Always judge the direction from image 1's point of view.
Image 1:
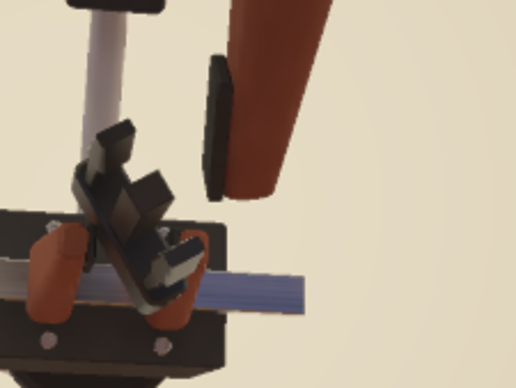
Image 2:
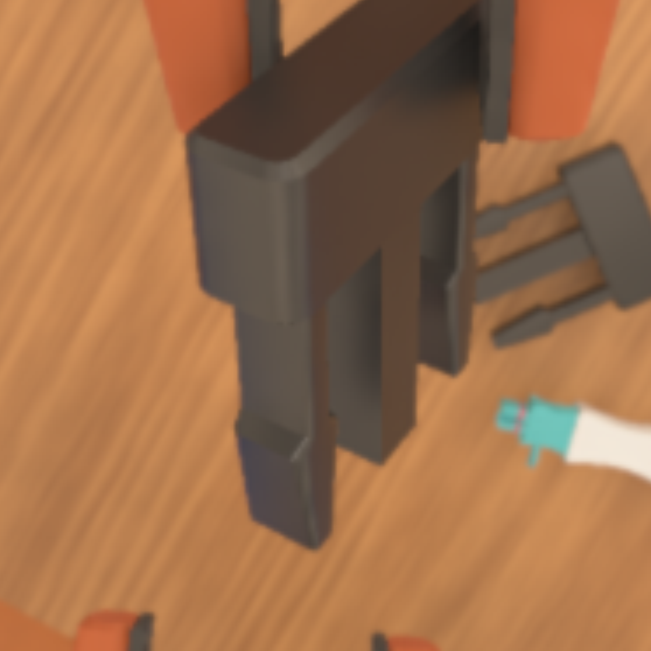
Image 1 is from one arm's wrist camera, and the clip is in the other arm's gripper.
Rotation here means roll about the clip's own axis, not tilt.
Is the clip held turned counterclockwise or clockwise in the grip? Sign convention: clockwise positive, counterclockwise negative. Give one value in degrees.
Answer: -31
